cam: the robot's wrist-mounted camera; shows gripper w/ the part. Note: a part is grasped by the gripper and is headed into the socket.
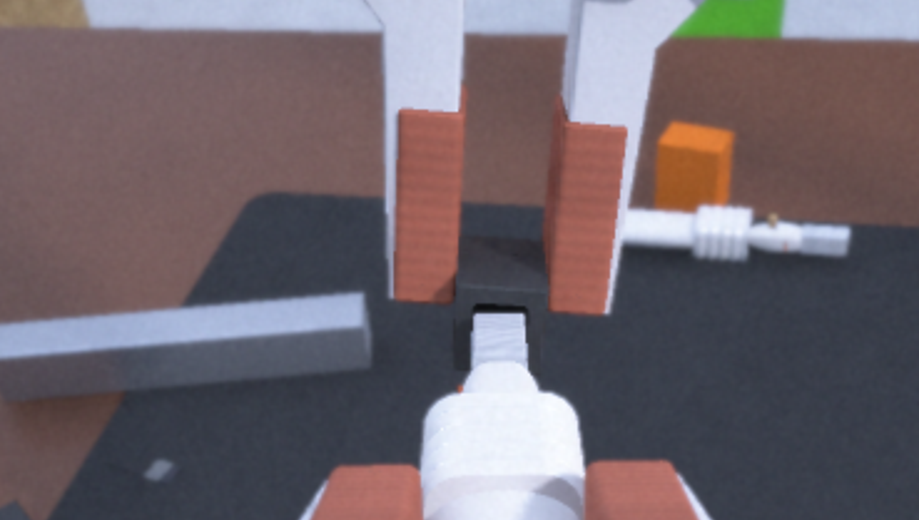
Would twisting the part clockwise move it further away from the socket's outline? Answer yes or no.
No
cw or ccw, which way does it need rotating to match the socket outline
cw
